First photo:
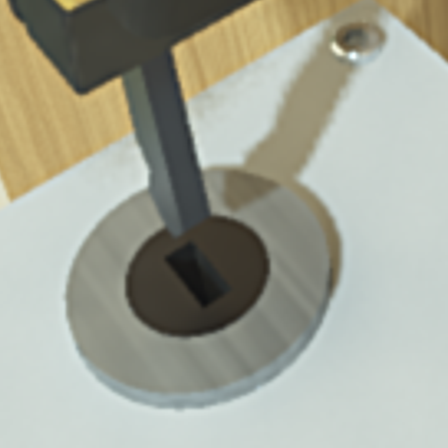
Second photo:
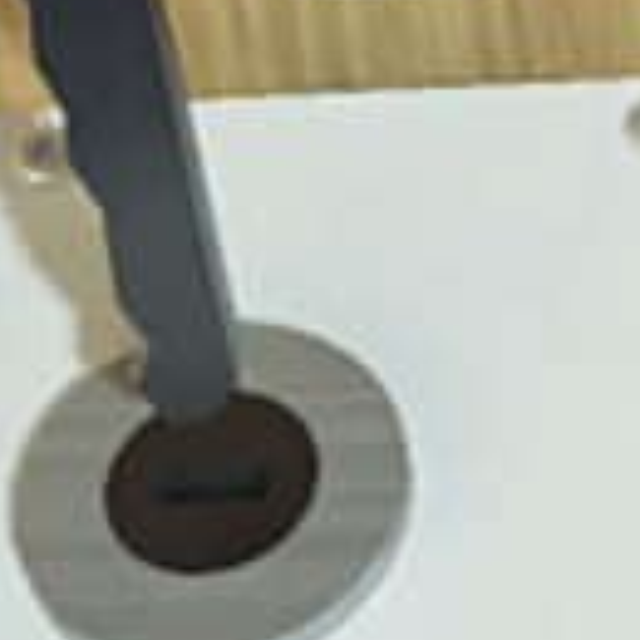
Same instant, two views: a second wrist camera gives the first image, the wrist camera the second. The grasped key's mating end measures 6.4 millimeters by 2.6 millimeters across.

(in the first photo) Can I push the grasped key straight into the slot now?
Yes. It's lined up and straight, so slide it straight in.

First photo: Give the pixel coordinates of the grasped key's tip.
(183, 222)

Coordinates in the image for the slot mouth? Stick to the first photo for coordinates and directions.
(197, 273)

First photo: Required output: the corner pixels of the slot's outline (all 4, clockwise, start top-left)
(163, 258), (191, 240), (232, 289), (203, 309)

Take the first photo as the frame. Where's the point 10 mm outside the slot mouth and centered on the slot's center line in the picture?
(177, 200)

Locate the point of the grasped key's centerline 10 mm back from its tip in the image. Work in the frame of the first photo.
(162, 142)

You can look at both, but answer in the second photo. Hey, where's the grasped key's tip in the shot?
(191, 401)

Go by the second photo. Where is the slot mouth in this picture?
(212, 479)

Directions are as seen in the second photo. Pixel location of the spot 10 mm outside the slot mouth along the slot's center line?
(182, 369)

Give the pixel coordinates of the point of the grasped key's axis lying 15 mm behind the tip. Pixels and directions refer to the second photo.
(144, 217)

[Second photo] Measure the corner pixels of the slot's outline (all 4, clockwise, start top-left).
(157, 460), (272, 455), (267, 498), (150, 503)

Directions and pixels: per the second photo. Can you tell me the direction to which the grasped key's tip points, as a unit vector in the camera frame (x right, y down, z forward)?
[0.06, 0.78, 0.62]

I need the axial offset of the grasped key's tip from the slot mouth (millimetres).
7 mm

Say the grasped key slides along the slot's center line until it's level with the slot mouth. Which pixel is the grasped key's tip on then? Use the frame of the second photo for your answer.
(212, 479)

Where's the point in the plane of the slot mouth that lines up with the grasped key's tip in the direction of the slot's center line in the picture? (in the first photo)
(197, 274)

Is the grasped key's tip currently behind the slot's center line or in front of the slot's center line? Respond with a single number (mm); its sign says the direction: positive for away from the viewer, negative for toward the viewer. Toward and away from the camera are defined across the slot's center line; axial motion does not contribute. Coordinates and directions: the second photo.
0

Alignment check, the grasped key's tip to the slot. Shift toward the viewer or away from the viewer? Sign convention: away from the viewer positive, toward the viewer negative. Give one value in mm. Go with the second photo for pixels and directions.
0
